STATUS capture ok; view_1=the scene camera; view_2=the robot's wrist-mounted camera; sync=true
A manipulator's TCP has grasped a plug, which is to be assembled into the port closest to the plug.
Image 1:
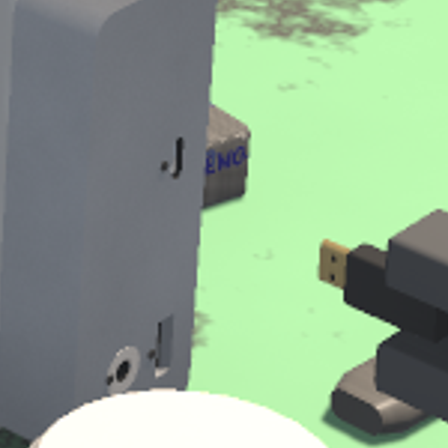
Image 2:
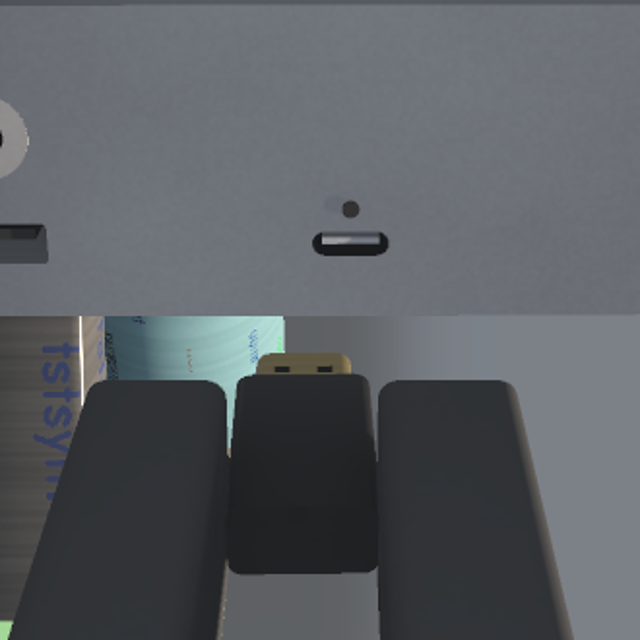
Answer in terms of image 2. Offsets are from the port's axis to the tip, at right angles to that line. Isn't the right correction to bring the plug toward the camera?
No
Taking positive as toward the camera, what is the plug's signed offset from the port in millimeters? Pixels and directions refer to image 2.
+4.7 mm
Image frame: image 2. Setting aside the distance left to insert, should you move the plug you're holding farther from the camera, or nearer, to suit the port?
Farther
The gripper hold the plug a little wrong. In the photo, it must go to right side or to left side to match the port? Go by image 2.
Right side
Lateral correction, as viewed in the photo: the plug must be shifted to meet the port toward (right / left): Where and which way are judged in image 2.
Right
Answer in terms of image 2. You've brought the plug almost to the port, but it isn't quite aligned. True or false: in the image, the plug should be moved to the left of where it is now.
False
